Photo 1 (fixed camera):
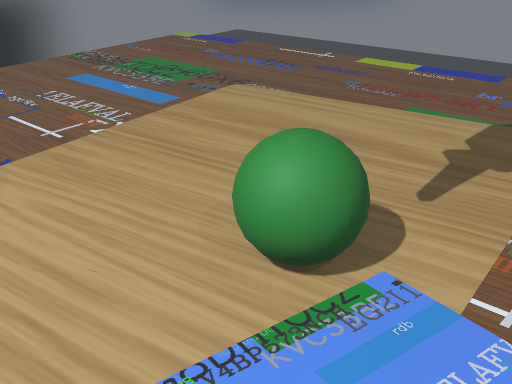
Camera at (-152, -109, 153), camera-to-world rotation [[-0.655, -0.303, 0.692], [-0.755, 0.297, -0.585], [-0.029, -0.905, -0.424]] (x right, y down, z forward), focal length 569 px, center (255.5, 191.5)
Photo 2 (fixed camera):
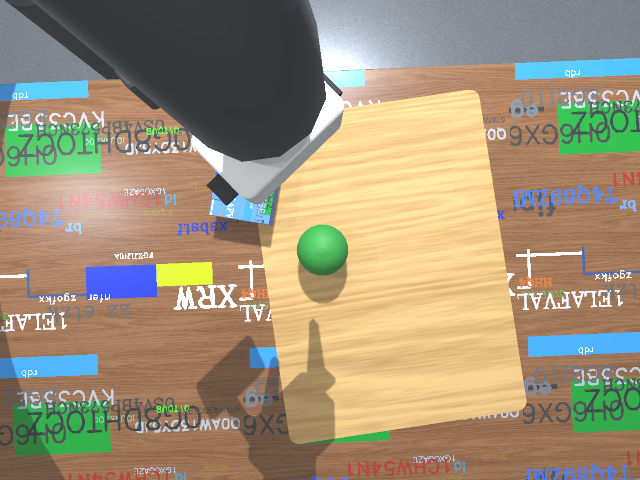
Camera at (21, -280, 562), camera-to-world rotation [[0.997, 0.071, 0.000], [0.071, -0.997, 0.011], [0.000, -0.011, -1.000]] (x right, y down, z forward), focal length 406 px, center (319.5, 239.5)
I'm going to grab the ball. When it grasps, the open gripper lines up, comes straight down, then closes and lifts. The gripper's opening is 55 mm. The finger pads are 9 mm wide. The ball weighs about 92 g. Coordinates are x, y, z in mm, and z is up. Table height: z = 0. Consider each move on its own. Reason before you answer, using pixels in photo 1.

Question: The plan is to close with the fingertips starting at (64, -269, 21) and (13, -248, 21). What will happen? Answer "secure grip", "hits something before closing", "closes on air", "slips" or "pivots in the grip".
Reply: Open fingertips: (223, 204) and (257, 255)
Their height above the table: 21 mm
Way in: clear.
The fingers overlap it by 31 mm from their tips.
They meet a corner or a slope.
That's too steep for friction to hold.
Answer: slips

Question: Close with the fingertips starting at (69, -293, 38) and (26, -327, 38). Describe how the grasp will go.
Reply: Open fingertips: (251, 160) and (353, 165)
Their height above the table: 38 mm
Way in: clear.
The fingers overlap it by 14 mm from their tips.
They only catch its edge, so the first finger pushes it aside.
Answer: A finger catches its edge, and pushes it aside.
